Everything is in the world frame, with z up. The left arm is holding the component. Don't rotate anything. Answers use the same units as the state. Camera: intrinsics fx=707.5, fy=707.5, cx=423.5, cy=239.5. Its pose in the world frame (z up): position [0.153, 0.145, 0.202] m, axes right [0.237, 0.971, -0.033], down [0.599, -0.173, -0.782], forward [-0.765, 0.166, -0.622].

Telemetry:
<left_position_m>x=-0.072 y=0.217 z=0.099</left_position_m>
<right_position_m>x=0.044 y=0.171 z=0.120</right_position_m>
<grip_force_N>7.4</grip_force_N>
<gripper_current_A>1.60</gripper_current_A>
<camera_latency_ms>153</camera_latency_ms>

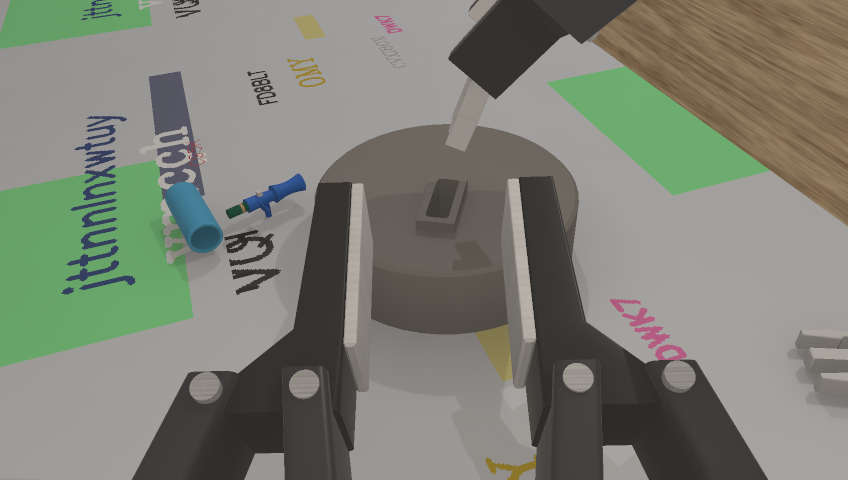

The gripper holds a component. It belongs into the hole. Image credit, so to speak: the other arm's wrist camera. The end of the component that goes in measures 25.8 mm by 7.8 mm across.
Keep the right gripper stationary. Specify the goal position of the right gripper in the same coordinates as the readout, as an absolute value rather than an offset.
x=0.044 y=0.171 z=0.120
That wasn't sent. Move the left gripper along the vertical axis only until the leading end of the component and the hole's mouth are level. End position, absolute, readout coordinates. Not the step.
x=-0.072 y=0.217 z=0.069
